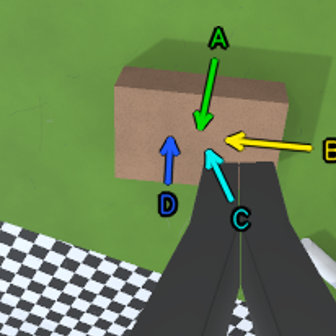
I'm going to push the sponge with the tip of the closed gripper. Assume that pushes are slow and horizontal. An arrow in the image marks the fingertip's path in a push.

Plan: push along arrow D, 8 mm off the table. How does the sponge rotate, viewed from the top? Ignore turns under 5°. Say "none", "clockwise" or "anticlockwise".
clockwise
